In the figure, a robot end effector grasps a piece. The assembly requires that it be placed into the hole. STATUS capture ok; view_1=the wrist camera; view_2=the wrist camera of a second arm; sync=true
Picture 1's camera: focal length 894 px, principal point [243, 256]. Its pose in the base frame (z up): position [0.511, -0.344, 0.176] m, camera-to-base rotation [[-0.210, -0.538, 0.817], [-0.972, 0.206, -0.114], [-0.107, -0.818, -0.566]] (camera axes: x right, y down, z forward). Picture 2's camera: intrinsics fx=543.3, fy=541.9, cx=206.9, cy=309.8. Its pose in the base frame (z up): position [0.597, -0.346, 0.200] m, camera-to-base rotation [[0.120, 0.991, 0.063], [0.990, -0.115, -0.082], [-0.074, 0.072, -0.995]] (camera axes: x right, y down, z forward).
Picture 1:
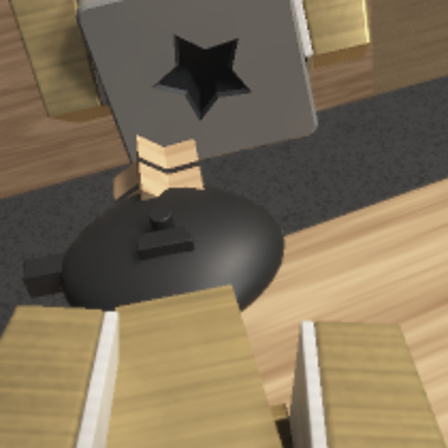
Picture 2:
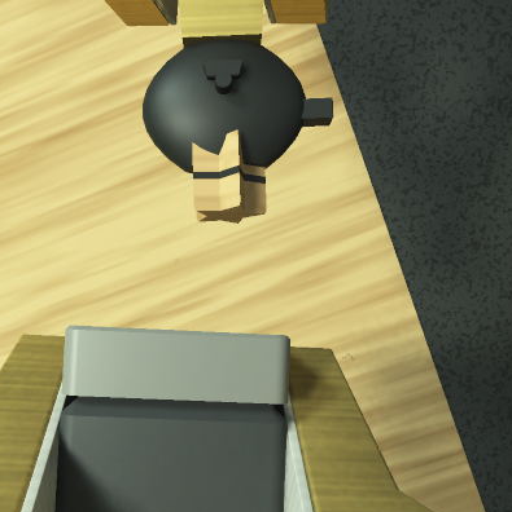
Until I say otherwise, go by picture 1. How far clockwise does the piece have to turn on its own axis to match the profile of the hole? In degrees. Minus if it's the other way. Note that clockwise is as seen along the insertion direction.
-4.9
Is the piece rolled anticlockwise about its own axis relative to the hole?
no
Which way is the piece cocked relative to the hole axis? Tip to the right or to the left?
left
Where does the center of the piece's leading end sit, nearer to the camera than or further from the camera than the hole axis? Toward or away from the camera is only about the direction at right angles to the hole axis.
further
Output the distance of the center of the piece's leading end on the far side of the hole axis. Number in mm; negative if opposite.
2.2
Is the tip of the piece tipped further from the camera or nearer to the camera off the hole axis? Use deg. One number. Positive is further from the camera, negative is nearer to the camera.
-1.4
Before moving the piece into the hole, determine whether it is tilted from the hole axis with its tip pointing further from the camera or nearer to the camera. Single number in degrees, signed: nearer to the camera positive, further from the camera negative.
1.4
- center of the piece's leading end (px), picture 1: [160, 167]
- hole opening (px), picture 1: [203, 75]
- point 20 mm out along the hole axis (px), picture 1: [210, 183]
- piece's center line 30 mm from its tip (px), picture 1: [191, 406]
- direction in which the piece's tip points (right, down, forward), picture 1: [-0.14, -0.67, 0.73]
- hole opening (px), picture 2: [179, 330]
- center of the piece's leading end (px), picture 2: [227, 215]
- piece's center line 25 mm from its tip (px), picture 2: [221, 19]
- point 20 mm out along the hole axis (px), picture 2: [187, 162]
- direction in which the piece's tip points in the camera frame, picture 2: [0.03, 1.00, -0.08]
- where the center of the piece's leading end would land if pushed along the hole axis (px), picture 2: [221, 332]
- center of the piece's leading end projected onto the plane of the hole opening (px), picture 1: [161, 94]
